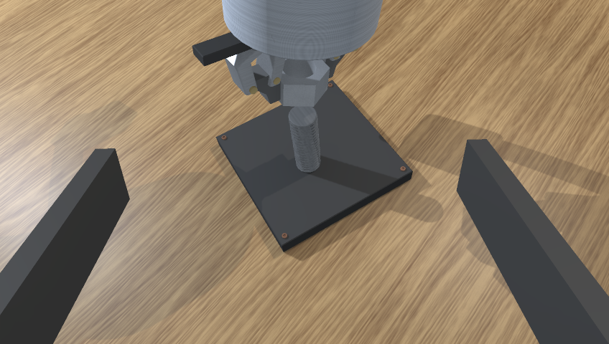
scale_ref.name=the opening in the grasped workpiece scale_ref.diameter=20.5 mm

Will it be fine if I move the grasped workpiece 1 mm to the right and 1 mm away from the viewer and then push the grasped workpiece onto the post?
Not yet. Tilt the grasped workpiece's top 8° to the left and 5° toward the viewer, pivoting on its lower end. Then make that move, and push it straight on.

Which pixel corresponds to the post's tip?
(302,114)

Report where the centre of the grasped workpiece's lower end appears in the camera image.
(297,88)

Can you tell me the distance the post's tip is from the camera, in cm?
29.9 cm

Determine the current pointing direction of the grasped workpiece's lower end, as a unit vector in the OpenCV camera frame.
[-0.05, 0.62, 0.79]

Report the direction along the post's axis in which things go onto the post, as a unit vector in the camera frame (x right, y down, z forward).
[0.07, 0.53, 0.85]

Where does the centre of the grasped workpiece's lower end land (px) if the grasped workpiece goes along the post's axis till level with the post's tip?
(301,115)

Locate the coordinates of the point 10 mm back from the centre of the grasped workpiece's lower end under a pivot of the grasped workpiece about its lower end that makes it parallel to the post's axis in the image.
(296,77)
